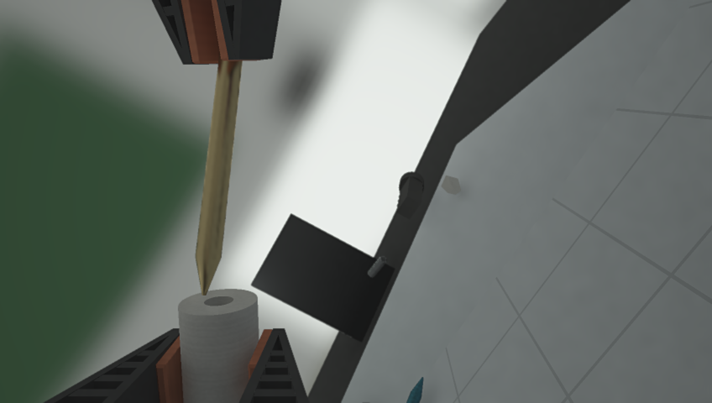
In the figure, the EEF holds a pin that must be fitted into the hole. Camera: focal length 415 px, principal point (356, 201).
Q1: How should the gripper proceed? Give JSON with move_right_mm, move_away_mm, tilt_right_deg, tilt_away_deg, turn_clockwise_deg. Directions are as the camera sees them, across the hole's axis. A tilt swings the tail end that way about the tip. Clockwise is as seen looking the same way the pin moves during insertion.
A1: {"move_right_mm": 3.0, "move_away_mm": -0.4, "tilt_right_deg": -9, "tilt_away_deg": -15, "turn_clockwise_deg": 0}
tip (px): (203, 295)
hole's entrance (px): (218, 300)
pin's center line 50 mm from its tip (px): (228, 78)
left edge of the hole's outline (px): (204, 302)
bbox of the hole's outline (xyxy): [204, 296, 233, 306]
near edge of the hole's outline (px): (219, 305)
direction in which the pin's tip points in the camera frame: [-0.05, 0.98, -0.18]
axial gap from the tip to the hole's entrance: 1.4 mm
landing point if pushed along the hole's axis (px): (204, 302)
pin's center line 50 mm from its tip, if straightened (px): (191, 54)
